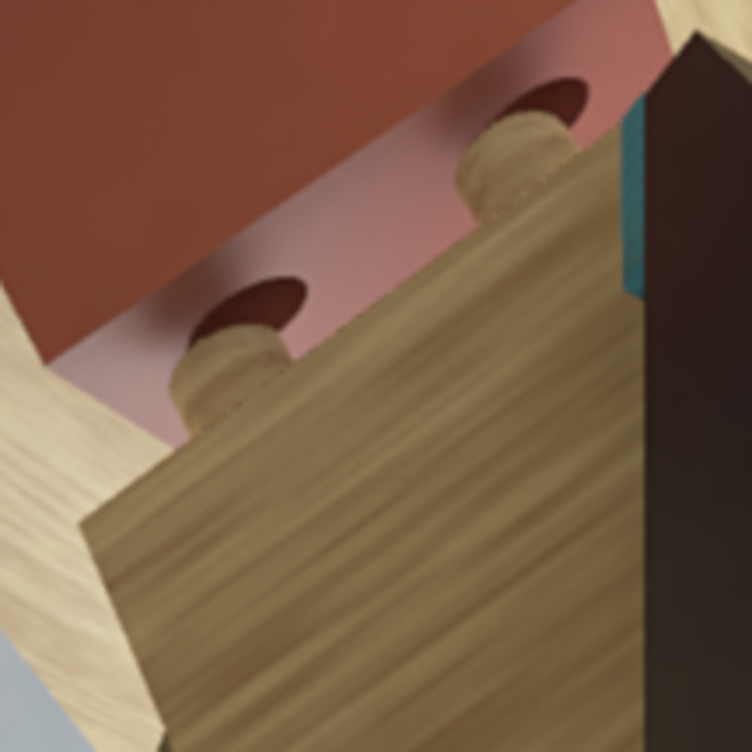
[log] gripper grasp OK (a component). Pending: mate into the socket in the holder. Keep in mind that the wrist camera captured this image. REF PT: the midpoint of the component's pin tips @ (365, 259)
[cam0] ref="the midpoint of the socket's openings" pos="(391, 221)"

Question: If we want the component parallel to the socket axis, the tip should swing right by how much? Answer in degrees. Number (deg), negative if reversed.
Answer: -1
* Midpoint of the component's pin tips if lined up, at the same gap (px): (406, 244)
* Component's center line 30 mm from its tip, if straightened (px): (631, 669)
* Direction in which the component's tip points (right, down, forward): [-0.44, -0.64, 0.62]
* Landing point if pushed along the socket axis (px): (349, 236)
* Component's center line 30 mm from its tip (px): (601, 643)
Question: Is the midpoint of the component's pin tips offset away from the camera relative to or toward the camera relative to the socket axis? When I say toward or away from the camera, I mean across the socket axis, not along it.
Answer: Toward
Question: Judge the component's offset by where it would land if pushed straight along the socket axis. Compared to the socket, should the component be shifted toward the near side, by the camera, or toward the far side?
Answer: Toward the far side, 1.5 mm.
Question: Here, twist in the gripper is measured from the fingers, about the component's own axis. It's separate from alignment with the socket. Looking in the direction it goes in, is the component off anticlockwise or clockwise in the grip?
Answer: clockwise
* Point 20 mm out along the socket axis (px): (560, 475)
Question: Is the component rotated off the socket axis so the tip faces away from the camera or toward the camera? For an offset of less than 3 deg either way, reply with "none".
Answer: Away
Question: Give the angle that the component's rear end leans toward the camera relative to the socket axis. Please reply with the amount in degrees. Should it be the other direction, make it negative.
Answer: +13
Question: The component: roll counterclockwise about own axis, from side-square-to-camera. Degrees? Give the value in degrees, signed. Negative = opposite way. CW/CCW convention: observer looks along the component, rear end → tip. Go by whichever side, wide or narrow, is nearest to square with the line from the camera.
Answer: +8
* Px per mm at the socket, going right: 15.7
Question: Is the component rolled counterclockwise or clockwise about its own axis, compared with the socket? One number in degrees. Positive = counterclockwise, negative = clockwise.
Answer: +4
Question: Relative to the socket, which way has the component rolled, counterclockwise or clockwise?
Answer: Counterclockwise
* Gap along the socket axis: 2.0 mm
